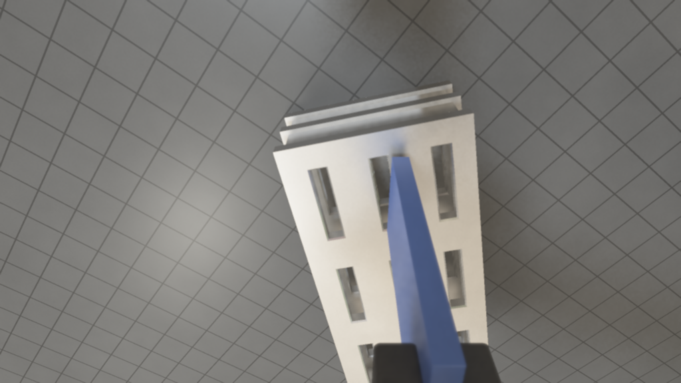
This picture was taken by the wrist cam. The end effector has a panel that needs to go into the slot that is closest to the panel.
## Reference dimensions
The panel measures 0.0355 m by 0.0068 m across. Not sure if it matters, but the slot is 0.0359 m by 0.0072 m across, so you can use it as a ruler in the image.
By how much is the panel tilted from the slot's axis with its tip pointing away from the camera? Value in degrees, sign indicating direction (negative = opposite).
0
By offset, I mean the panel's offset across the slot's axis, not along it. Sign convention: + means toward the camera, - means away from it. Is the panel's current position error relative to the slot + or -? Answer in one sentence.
The error is +.
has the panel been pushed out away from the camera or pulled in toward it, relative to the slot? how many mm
pulled in toward the camera, 1.6 mm
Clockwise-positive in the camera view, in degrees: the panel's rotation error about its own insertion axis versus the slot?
12°
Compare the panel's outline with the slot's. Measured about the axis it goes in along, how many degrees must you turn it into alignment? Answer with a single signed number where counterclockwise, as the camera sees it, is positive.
+12 degrees
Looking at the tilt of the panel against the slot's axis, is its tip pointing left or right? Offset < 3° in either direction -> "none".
none
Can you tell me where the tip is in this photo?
x=397, y=195
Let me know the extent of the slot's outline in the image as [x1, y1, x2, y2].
[369, 156, 399, 230]
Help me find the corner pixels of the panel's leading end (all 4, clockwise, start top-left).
x=391, y=156, x=409, y=156, x=402, y=230, x=386, y=230
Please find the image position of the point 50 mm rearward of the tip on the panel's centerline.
x=412, y=277
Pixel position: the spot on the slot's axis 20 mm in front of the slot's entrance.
x=389, y=222
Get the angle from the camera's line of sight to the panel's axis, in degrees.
31°
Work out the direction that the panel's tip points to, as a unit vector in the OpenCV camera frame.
[0.02, -0.50, 0.86]
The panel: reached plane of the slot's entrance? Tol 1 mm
no
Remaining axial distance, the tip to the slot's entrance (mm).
4.6 mm
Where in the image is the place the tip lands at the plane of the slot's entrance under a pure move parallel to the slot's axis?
x=396, y=190
